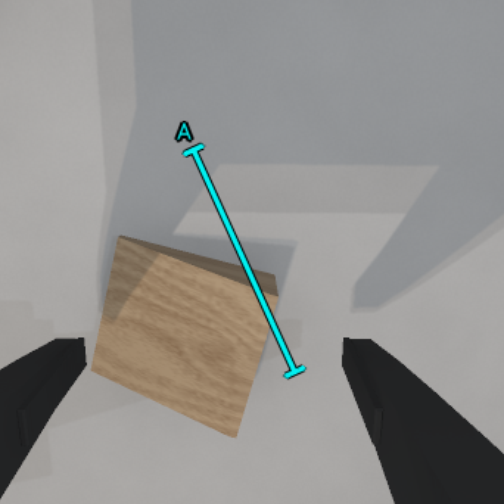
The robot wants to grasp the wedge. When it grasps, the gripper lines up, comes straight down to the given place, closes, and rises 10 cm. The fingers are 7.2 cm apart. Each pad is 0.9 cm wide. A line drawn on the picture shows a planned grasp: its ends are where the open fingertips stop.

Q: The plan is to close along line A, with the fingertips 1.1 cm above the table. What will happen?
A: It slips out as the fingers close.
